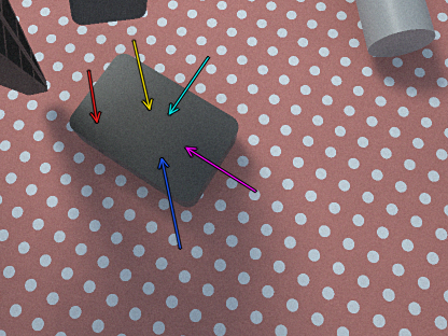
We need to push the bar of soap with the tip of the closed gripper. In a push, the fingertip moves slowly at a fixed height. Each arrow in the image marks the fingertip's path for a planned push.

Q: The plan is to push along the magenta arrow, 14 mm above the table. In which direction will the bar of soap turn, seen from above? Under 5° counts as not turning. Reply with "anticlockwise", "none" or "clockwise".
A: none

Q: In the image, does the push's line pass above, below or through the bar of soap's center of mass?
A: Through it

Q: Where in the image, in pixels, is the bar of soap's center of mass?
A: (155, 129)

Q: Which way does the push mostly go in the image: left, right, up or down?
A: left
